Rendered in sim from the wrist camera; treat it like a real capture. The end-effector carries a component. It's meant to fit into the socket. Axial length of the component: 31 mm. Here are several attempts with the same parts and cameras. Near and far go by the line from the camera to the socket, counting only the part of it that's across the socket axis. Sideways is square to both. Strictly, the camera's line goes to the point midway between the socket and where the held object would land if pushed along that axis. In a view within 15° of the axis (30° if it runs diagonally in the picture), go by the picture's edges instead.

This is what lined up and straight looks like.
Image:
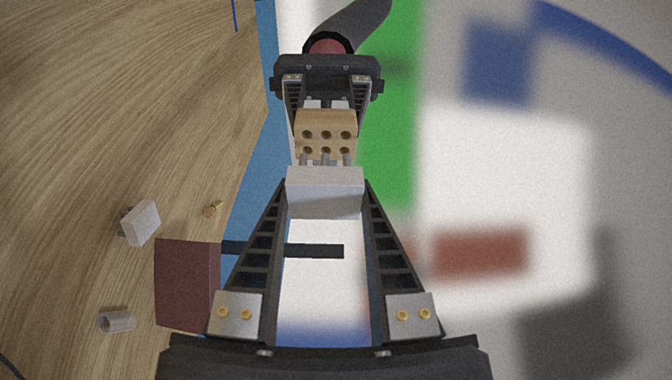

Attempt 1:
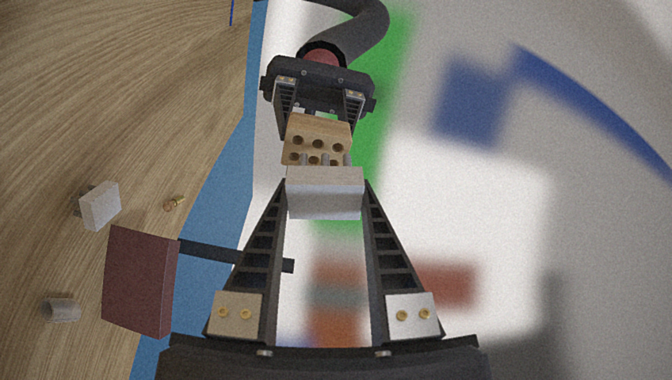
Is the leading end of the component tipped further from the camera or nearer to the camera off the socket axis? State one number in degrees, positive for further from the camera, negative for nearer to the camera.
-3
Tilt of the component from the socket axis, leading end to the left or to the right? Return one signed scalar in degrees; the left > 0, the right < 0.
-1
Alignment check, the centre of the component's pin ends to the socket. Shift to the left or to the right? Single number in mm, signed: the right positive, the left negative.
-6
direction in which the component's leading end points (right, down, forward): [-0.02, -0.70, 0.72]

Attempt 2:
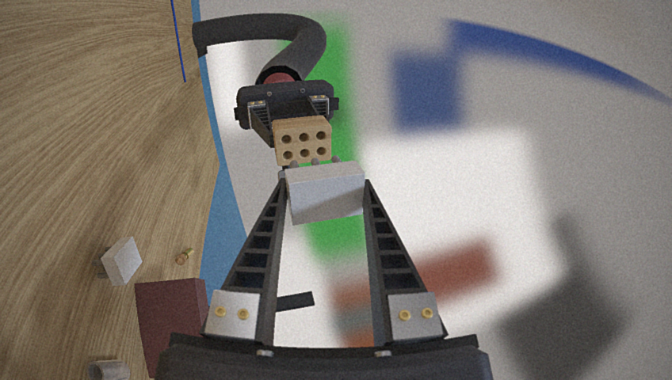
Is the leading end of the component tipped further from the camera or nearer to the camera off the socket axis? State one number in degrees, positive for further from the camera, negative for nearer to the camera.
0
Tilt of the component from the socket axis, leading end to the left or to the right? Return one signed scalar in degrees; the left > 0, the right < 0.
0
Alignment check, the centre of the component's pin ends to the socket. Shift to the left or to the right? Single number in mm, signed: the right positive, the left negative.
0
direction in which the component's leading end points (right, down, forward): [-0.27, -0.53, 0.81]

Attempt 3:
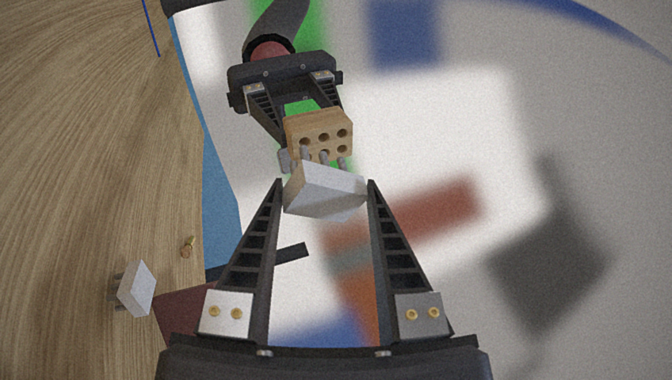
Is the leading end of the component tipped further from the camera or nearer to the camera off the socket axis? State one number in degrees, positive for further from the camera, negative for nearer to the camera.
-3
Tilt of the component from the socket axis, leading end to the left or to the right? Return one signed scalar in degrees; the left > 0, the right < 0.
-11
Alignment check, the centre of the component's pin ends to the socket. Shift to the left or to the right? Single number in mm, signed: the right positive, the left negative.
+8
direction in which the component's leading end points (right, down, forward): [-0.21, -0.77, 0.60]
